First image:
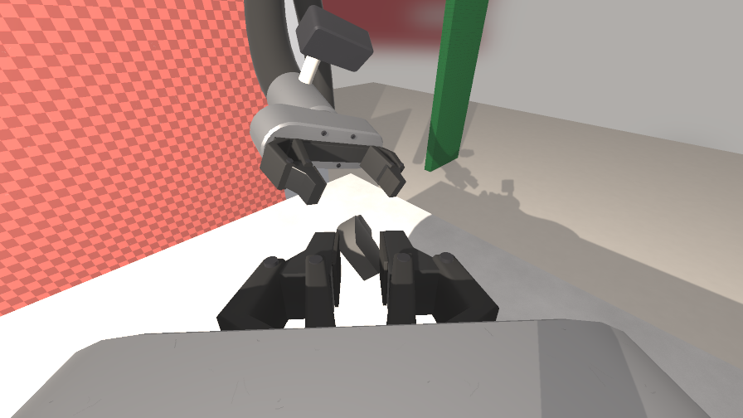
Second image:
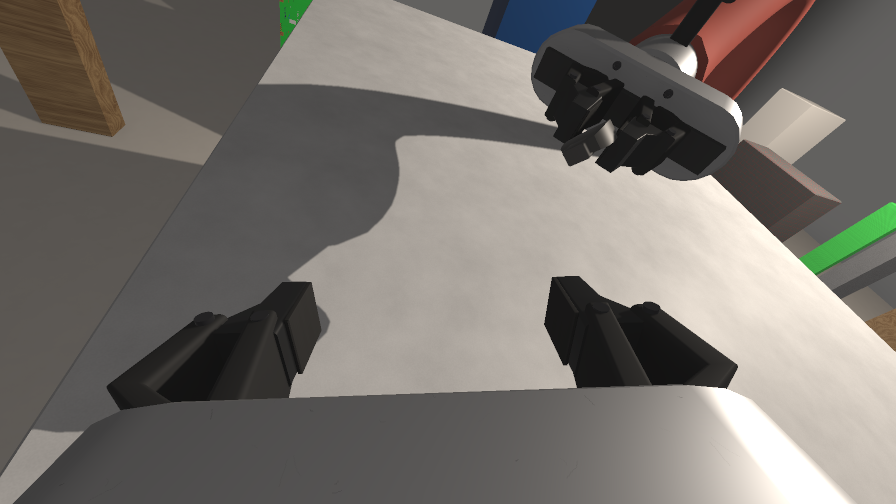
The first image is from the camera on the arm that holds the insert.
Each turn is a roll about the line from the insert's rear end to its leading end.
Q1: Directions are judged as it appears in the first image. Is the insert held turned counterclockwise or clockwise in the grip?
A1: Counterclockwise
